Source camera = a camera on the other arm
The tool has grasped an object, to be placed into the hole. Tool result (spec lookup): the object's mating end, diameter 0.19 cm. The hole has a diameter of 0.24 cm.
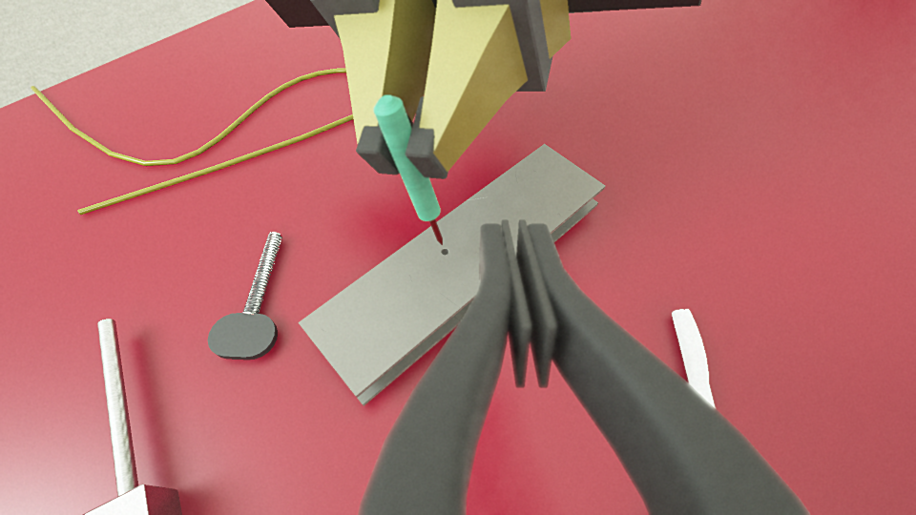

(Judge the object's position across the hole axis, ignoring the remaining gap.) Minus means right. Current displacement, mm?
1 mm
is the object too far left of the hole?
yes
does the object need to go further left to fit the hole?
no
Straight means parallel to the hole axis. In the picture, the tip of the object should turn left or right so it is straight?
left
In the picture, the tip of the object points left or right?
right
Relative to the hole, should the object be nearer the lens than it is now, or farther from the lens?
Farther
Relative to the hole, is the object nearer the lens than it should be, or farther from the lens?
Nearer
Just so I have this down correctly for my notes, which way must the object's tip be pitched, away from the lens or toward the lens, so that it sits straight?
Away
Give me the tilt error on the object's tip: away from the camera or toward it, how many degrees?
Toward the camera, 5°
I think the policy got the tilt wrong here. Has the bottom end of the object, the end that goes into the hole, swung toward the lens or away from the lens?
toward
